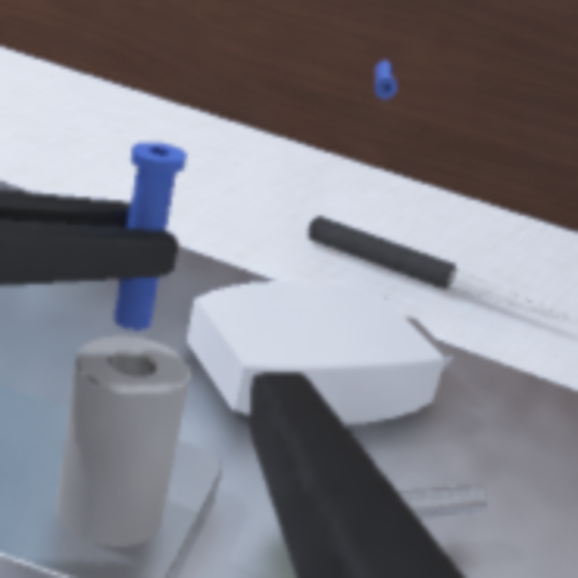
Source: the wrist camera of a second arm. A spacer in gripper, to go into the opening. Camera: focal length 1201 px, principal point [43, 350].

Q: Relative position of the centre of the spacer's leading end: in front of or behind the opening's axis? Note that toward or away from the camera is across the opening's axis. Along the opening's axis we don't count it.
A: behind
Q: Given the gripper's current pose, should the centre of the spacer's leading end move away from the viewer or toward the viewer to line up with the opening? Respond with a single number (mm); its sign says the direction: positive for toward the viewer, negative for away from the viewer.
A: 4
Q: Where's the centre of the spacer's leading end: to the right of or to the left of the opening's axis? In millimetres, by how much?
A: left, 1 mm
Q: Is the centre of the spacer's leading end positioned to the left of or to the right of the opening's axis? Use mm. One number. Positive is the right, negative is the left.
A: -1
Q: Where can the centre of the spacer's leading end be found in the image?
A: [132, 321]
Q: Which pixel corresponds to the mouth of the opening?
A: [133, 363]
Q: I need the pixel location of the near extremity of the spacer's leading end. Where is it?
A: [130, 330]
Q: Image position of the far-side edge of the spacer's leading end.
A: [133, 312]
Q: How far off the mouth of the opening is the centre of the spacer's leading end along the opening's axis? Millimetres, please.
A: 5 mm
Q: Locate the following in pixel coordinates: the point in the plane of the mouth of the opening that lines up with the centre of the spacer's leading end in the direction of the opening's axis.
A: [127, 349]
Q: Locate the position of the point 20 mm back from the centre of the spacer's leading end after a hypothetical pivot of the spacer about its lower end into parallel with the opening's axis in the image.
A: [149, 211]
